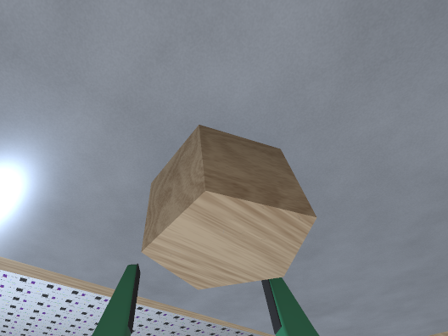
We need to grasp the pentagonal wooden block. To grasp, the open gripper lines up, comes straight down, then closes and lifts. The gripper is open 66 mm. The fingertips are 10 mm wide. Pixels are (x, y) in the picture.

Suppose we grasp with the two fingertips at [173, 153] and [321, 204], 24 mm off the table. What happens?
It's held firmly, and lifts cleanly.
